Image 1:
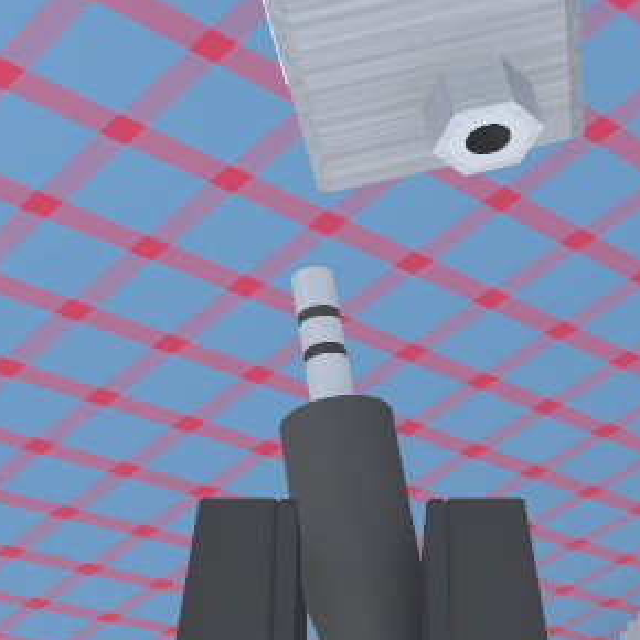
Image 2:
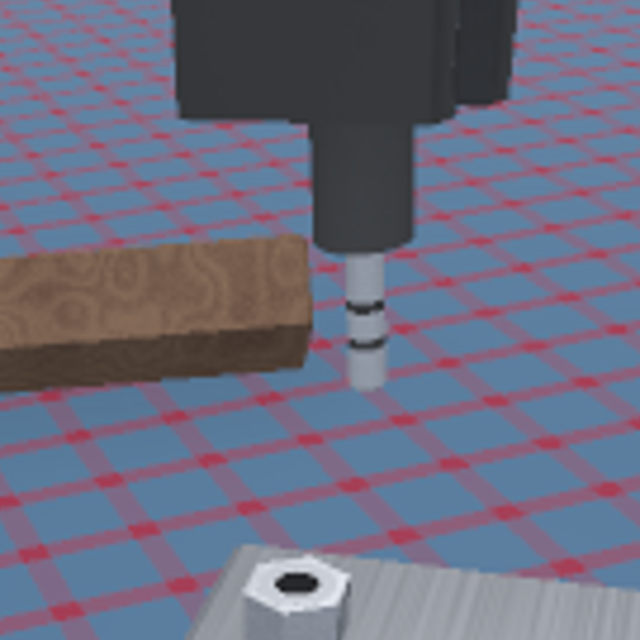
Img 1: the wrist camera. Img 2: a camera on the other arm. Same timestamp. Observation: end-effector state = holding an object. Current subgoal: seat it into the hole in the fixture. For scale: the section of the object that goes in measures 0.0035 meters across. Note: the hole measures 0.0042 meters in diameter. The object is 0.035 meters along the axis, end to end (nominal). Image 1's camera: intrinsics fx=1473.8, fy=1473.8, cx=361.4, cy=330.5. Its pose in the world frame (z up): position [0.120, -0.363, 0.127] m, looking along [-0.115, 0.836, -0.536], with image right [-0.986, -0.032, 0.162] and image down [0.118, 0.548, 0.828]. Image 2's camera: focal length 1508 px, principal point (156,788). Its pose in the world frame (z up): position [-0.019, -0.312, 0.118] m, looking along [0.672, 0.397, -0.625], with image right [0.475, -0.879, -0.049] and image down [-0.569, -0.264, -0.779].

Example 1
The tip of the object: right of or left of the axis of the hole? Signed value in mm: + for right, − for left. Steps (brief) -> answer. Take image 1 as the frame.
Tip at (311,272), hole at (488,139)
Gap along the axis ≈ 11.8 mm
Pushed straight in, it lands at (292,164)
Its miss has a component of 196.9 px left
Scale that way ≈ 11.28 px/mm
Offset = 196.9 / 11.28 = 17.5 mm
So: -17.5
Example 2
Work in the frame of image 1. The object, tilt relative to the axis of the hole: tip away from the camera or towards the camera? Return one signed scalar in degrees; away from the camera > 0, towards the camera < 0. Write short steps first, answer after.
If it were straight, the object would be seen about 55° from end-on
It's seen about 59° from end-on
Its tail end leans 59 - 55 = 4° away from the camera, so its tip points towards the camera
So: -4
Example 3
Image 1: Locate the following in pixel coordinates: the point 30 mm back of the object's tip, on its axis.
(368,614)
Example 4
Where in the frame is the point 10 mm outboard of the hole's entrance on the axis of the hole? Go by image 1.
(512,227)
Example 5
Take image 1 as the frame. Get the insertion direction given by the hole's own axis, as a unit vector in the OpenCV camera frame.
[-0.16, -0.83, 0.54]
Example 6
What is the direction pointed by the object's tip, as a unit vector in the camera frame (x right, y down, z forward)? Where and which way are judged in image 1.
[-0.16, -0.86, 0.48]
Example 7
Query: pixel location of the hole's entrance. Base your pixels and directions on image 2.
(297,584)
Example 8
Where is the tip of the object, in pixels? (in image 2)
(367,387)
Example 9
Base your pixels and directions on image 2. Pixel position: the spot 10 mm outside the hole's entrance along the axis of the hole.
(298,486)
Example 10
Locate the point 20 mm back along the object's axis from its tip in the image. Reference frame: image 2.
(362,169)
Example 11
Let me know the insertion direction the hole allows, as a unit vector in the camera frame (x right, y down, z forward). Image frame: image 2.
[0.05, 0.78, 0.63]
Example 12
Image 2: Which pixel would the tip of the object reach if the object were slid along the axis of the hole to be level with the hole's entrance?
(363,498)
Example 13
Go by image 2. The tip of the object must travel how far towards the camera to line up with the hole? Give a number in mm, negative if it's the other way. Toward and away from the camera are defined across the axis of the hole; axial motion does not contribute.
16.6
